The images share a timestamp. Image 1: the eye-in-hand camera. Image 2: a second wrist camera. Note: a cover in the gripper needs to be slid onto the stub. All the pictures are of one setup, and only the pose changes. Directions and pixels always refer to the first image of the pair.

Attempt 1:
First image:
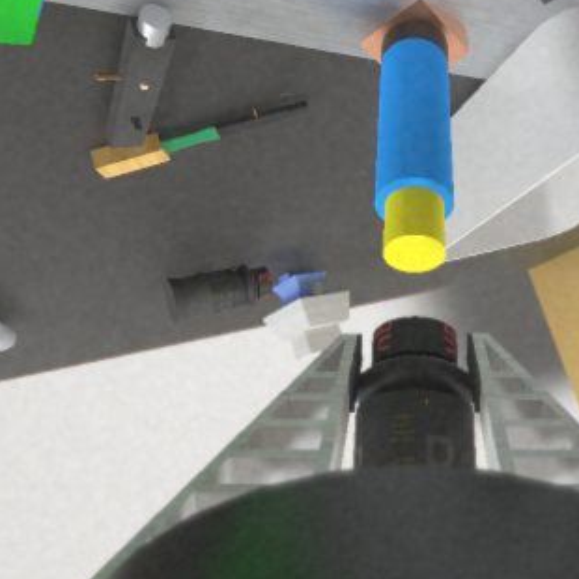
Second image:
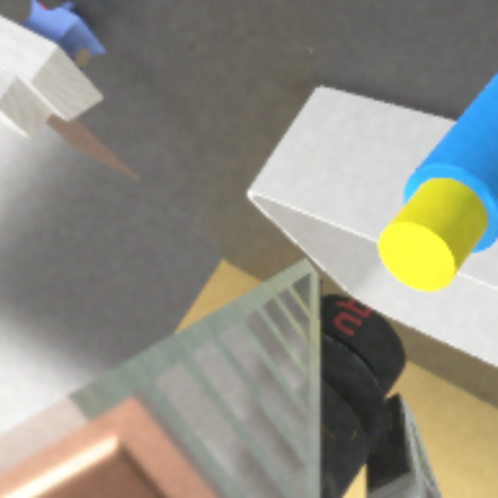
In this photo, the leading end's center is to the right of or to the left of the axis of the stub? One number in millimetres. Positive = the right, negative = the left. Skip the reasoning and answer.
0
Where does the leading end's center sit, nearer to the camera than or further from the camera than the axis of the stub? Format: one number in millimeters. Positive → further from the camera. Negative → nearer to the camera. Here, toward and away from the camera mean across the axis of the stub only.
0
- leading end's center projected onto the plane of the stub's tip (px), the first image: (414, 254)

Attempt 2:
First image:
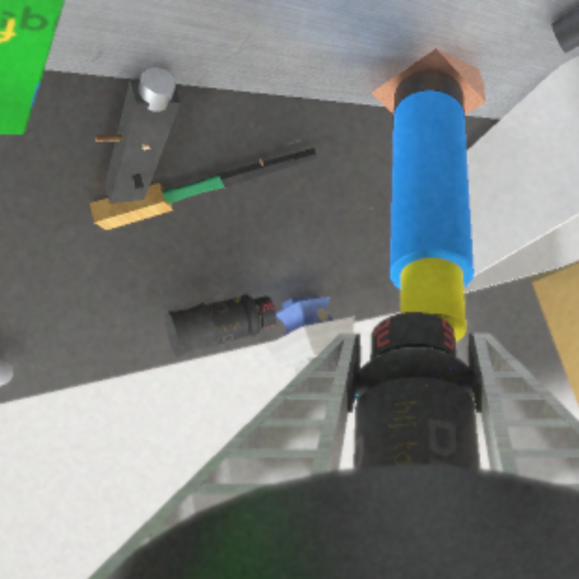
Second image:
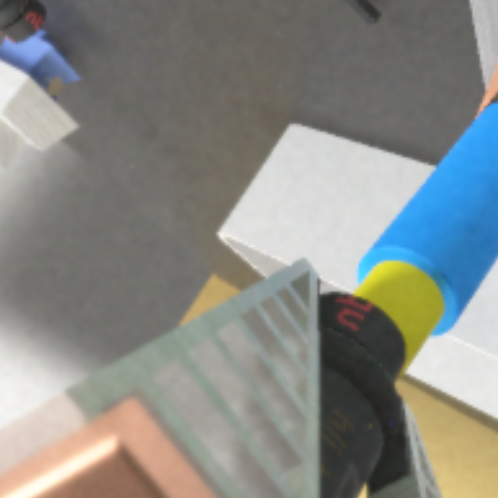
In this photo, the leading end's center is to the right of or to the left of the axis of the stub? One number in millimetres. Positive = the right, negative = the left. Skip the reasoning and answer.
-5
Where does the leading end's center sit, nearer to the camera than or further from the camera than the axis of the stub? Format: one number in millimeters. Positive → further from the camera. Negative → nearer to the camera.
-3
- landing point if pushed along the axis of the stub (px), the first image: (412, 325)

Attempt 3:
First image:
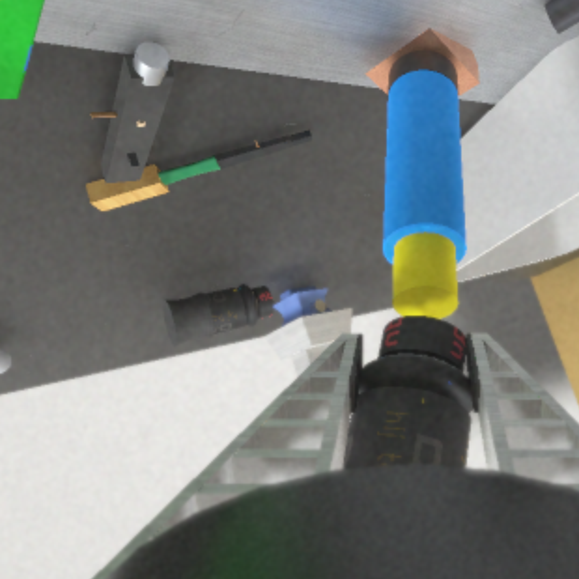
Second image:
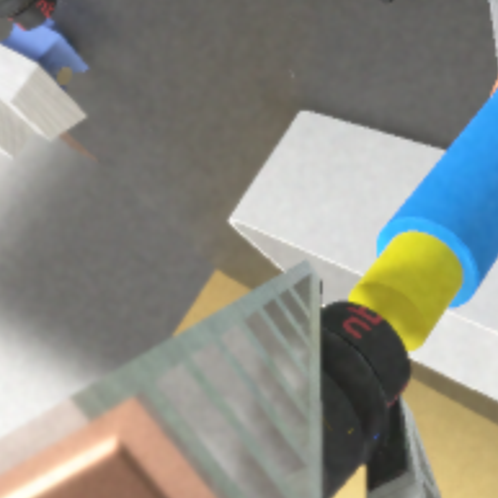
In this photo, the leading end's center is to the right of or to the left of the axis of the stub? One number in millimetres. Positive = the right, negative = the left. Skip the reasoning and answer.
0
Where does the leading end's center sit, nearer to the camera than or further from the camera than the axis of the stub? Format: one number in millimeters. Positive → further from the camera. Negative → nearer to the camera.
0
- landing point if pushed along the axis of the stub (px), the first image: (424, 304)
